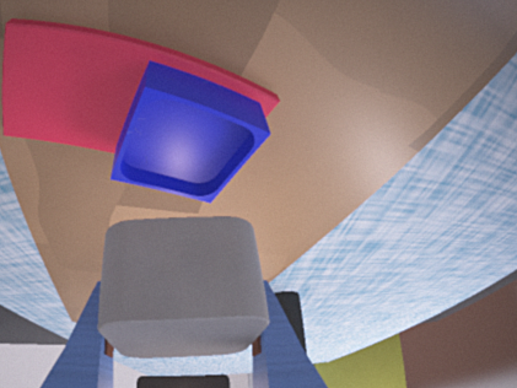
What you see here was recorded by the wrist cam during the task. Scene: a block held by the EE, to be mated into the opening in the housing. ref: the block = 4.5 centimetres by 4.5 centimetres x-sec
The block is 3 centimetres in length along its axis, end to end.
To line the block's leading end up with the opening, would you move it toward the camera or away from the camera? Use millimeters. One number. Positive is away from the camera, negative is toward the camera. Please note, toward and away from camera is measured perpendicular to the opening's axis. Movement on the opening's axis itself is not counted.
-6
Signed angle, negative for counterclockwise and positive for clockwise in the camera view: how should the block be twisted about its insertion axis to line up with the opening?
23°
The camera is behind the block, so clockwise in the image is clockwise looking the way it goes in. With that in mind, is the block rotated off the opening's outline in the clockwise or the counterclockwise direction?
It's rotated off in the counterclockwise direction.
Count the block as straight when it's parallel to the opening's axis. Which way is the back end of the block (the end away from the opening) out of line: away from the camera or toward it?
Toward it
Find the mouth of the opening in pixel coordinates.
(184, 154)
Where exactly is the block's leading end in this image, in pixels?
(180, 257)
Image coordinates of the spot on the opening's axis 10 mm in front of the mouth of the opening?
(185, 172)
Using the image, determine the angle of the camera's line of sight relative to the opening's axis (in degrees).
43°
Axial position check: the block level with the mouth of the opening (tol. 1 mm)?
no
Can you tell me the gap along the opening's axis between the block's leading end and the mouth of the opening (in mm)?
44 mm
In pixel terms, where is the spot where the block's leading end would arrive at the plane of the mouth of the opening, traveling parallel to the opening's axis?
(178, 164)
